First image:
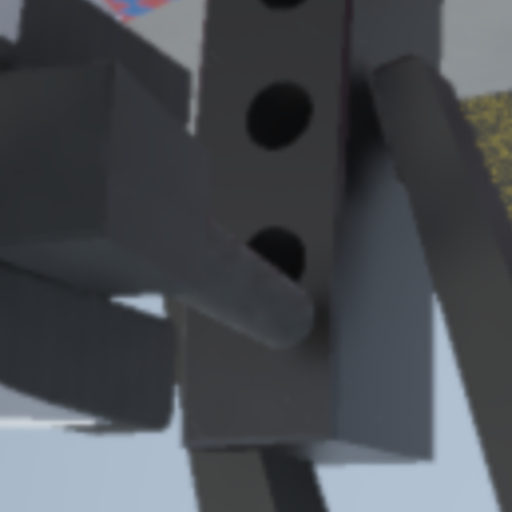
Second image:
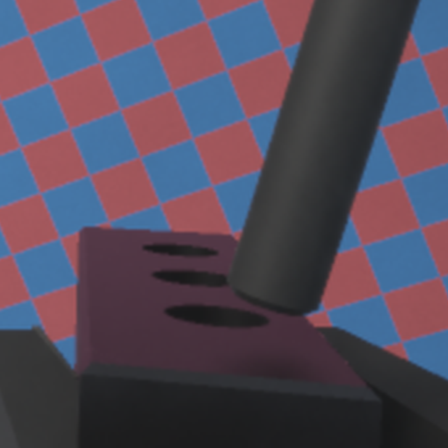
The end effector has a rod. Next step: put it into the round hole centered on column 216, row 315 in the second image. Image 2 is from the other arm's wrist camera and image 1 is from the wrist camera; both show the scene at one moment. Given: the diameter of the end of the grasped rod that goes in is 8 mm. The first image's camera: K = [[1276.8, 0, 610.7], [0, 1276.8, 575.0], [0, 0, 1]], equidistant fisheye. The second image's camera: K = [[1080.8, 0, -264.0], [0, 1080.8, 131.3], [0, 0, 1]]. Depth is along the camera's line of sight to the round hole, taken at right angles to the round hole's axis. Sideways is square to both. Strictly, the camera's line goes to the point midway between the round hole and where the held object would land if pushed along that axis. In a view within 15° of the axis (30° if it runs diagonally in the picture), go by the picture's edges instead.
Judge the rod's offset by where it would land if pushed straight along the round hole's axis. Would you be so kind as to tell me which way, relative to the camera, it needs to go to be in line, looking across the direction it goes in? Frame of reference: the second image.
Away from the camera
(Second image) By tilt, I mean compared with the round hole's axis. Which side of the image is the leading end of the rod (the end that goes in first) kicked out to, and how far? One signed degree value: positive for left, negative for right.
13°
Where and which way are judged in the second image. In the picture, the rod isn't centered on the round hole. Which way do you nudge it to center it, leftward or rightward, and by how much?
Leftward, 5 mm
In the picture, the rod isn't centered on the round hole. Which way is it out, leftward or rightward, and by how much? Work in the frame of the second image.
Rightward, 5 mm
